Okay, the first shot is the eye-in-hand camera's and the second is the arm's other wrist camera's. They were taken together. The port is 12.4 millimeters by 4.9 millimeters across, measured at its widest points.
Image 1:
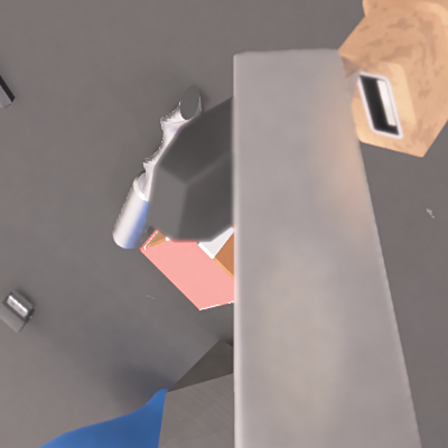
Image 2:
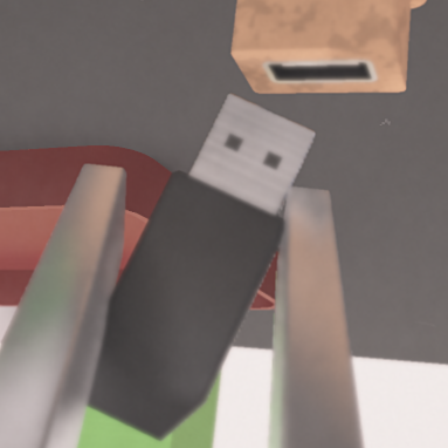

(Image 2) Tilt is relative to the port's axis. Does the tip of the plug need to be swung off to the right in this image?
No.
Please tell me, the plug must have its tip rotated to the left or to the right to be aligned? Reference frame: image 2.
To the left.
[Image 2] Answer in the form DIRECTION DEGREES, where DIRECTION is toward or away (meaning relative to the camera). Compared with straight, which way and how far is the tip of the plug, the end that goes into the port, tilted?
toward 5.7
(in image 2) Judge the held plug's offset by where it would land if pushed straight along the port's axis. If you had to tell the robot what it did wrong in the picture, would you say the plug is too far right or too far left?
I'd say it's too far left.
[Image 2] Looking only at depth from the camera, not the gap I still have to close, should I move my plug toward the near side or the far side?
Toward the near side.
